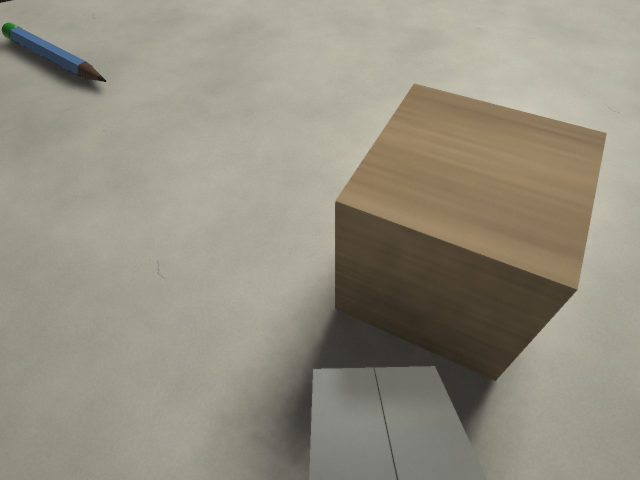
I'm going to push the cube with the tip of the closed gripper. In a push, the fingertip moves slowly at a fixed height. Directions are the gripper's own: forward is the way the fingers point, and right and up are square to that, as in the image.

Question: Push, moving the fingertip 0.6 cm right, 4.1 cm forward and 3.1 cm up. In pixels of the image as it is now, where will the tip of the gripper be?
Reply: [379, 229]

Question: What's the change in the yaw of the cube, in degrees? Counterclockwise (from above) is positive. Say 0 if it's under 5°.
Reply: -17
